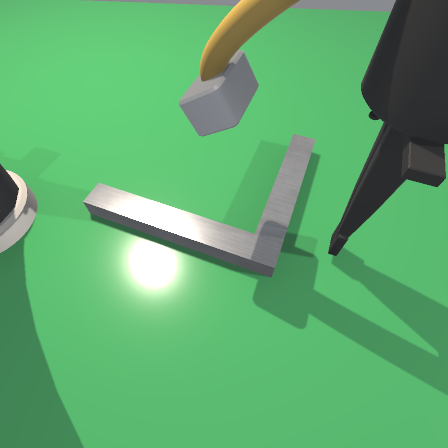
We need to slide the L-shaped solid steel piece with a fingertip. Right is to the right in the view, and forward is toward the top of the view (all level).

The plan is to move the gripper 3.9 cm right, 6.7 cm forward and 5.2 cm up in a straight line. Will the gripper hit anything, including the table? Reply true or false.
false
